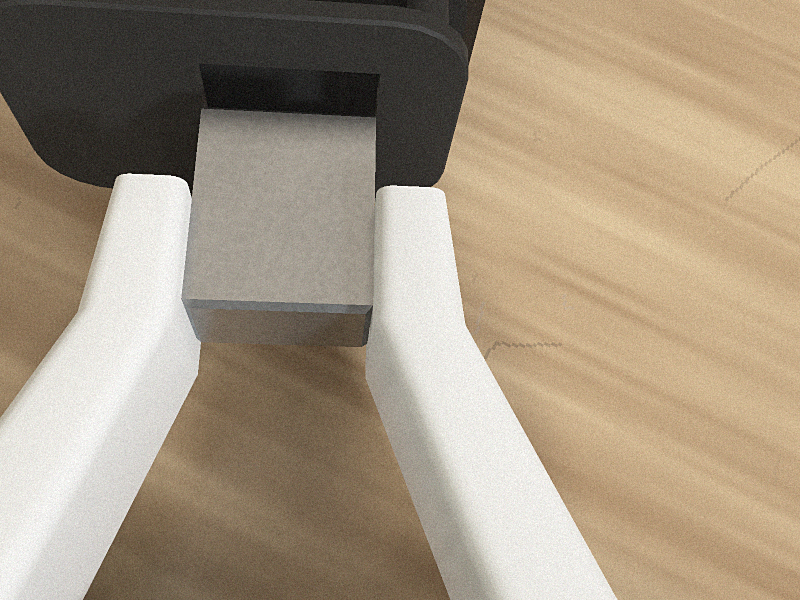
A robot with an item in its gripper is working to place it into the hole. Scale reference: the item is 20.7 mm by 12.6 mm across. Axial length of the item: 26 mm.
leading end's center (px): (291, 136)
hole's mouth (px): (289, 102)
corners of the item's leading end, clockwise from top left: (209, 107), (369, 115), (365, 163), (219, 156)
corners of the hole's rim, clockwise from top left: (192, 63), (380, 74), (373, 137), (207, 128)
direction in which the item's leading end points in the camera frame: [0.00, -0.93, 0.38]
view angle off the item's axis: 57 deg
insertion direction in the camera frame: [0.01, -0.93, 0.36]
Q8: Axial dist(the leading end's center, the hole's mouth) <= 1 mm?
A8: no
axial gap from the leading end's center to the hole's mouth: 5 mm
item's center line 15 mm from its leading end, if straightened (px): (284, 244)
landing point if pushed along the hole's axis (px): (293, 106)
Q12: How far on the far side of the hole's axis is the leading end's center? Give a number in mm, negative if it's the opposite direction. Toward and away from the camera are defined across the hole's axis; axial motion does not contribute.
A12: 1
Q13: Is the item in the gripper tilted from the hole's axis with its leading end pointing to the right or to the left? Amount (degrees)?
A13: 0 deg
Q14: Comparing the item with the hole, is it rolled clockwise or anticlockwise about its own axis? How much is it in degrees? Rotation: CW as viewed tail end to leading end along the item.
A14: 0 deg
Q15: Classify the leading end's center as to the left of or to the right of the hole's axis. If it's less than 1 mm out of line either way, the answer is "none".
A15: none
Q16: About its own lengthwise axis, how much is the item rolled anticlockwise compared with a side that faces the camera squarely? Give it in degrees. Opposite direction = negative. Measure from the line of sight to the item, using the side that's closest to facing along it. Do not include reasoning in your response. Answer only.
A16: 4
